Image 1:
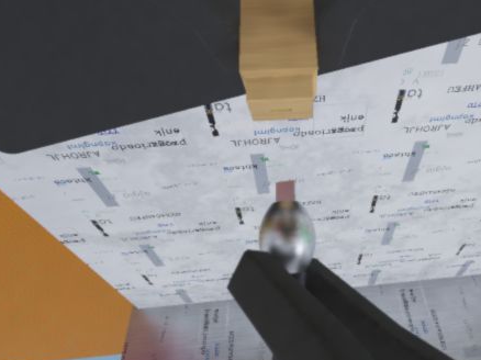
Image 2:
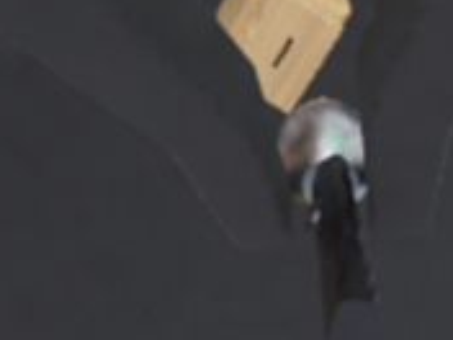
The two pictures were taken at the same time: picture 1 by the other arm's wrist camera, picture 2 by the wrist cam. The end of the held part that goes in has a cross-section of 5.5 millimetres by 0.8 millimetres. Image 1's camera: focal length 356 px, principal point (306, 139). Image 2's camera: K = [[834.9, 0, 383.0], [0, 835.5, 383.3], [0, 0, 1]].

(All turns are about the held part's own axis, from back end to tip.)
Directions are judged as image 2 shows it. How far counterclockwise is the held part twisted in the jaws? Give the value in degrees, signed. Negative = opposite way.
-20

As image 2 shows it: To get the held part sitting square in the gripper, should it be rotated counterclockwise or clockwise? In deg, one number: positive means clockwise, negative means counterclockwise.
-20

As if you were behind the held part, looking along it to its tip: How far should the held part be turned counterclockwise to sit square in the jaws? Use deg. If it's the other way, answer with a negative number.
20
